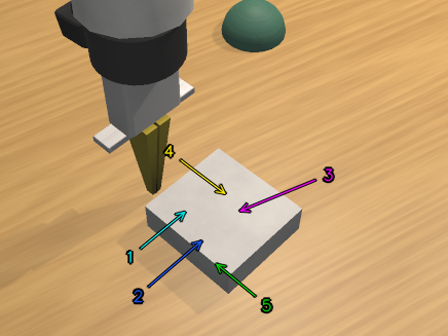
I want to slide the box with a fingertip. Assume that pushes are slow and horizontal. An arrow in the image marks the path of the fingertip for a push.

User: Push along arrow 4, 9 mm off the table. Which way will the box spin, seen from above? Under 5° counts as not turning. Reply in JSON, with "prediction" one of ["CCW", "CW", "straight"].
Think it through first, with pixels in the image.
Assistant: The push goes from (180, 160) to (224, 193).
In the image, it goes mostly right.
The center of mass is at (223, 217).
The push's line passes above the center of mass.
Pushing right, above the center of mass, turns it clockwise.
Answer: {"prediction": "CW"}
